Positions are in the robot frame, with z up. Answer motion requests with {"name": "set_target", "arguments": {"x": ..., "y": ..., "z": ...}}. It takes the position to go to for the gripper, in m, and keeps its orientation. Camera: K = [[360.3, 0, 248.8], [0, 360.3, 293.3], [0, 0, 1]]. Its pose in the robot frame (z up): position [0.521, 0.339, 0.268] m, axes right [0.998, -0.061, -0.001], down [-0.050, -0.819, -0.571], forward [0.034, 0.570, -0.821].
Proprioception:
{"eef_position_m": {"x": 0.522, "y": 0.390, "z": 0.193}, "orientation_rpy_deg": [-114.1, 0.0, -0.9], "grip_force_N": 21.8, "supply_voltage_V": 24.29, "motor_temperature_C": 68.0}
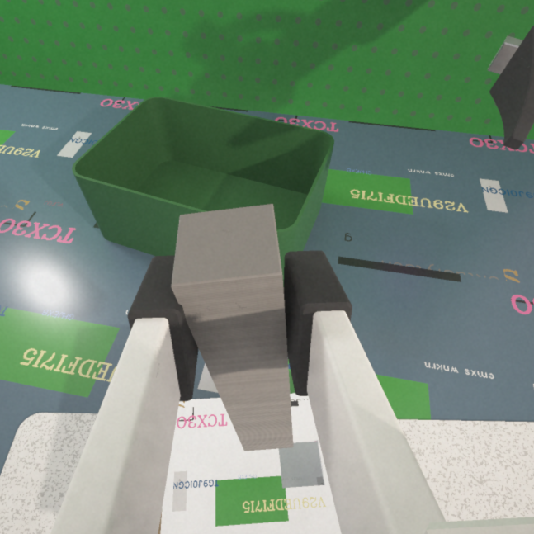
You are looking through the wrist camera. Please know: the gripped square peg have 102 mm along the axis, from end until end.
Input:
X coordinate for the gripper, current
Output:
0.522
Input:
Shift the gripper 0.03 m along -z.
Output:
{"name": "set_target", "arguments": {"x": 0.522, "y": 0.390, "z": 0.163}}
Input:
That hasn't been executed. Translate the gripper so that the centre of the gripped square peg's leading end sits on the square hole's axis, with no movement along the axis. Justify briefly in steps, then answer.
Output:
Now at {"x": 0.522, "y": 0.390, "z": 0.193}
Move by {"x": 0.017, "y": -0.009, "z": 0.000}
x: 0.522 + 0.017 = 0.539
y: 0.390 - 0.009 = 0.381
z: 0.193 + 0.000 = 0.193
So: {"name": "set_target", "arguments": {"x": 0.539, "y": 0.381, "z": 0.193}}
